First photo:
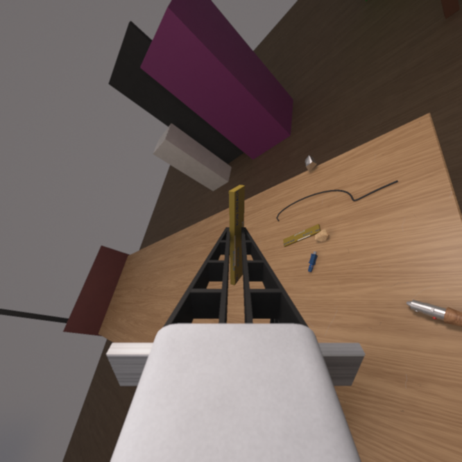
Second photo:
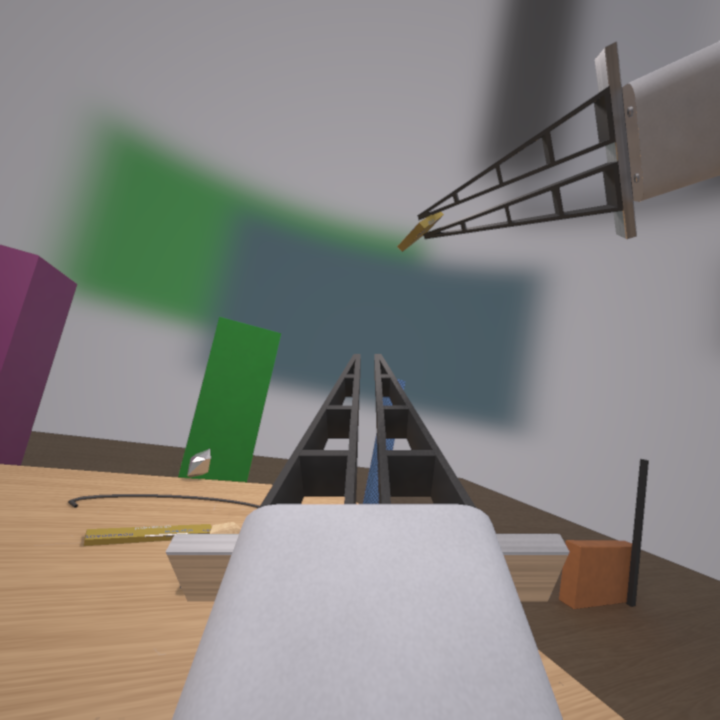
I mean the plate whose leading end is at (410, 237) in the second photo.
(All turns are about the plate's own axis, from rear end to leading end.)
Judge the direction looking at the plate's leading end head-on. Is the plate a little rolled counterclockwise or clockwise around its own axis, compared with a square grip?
Counterclockwise
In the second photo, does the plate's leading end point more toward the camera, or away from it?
Toward
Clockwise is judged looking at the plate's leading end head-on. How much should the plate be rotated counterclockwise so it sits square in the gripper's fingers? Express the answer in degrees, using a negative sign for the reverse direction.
-26
